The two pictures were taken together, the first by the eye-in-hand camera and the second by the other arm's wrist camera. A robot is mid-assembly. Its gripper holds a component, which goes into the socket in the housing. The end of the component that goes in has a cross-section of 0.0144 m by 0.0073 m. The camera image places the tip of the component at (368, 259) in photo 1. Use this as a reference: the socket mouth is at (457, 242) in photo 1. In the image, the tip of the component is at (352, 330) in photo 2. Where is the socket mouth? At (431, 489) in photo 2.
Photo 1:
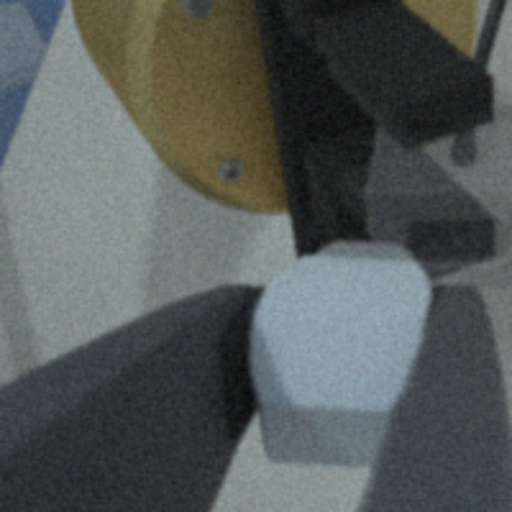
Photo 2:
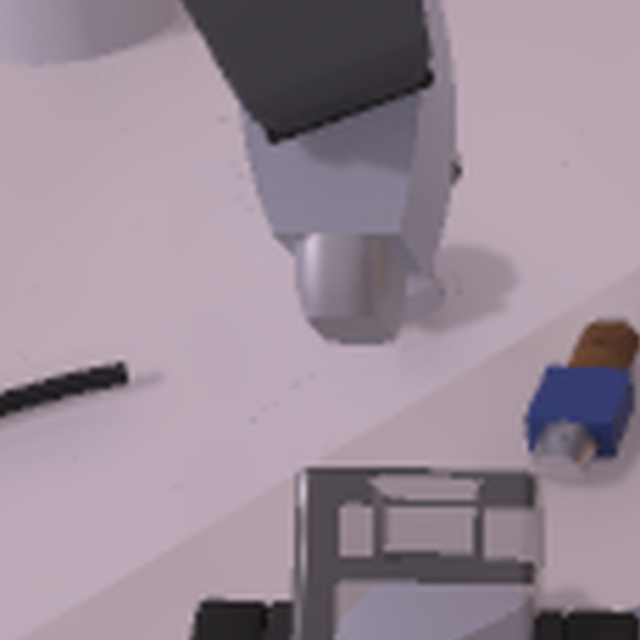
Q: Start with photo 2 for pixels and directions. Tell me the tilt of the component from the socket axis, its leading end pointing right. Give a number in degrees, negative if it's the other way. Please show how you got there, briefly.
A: Leading end at (352, 330)
10 mm back along its center line: (353, 208)
If it were straight, that would be at (357, 209)
The difference has a component of 3.8 px left
At about 12.51 px/mm, that's 3.8 / 12.51 = 0.3 mm
Its back end leans asin(0.3 / 10) = 2° that way, so its leading end points right
So: 2
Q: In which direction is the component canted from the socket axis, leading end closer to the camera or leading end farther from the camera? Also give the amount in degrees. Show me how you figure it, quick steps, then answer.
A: Leading end at (352, 330)
10 mm back along its center line: (353, 208)
If it were straight, that would be at (357, 209)
The difference has a component of 1.0 px closer to the camera
At about 3.54 px/mm, that's 1.0 / 3.54 = 0.3 mm
Its back end leans asin(0.3 / 10) = 2° that way, so its leading end points farther from the camera
So: 2° farther
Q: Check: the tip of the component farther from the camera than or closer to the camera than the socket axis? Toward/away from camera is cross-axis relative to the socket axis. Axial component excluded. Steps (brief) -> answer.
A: Photo 2: leading end at (352, 330), socket at (431, 489)
Photo 1: leading end at (368, 259), socket at (457, 242)
Let g be the gap along the axis, d the offset away from photo 2's camera, and s the offset to the right in photo 2
s ≈ -7.0 mm
In photo 2 it looks 12.5 mm out along the axis: 0.99 g - 0.13 d = 12.5
In photo 1 it looks -12.2 mm across the axis (right is positive): 0.98 d + 0.21 s = -12.2
Solving: g = 11.2 mm, d = -10.9 mm
So: closer
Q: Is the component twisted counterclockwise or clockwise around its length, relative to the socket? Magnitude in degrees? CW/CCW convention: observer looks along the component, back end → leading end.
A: 3° clockwise
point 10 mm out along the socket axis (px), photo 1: (454, 285)
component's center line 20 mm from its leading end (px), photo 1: (346, 355)
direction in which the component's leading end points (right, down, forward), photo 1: [0.03, -0.64, 0.77]
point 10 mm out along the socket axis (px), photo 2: (435, 375)
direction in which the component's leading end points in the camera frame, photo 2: [0.00, 1.00, -0.09]
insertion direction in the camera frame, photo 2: [-0.02, 0.99, -0.12]
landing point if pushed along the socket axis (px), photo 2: (346, 468)
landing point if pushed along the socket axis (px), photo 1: (376, 212)
